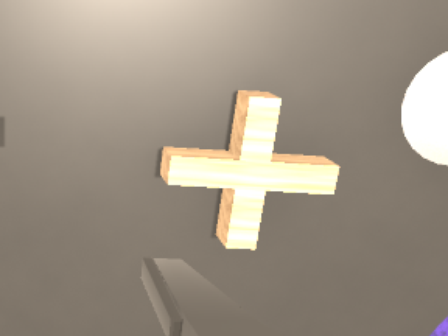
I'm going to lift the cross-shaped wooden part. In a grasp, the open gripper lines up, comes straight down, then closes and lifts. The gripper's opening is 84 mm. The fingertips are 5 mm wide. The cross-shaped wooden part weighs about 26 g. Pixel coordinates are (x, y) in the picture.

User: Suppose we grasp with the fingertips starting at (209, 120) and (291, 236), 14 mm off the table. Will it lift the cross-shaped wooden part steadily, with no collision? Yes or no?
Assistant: Yes
